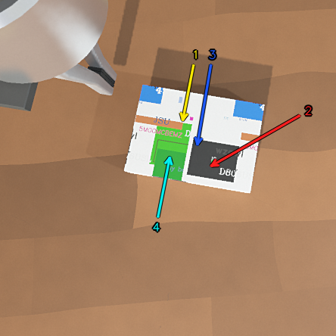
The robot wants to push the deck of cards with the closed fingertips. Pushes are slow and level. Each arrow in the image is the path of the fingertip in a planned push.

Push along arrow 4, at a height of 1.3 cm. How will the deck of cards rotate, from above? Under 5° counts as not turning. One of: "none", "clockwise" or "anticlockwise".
clockwise
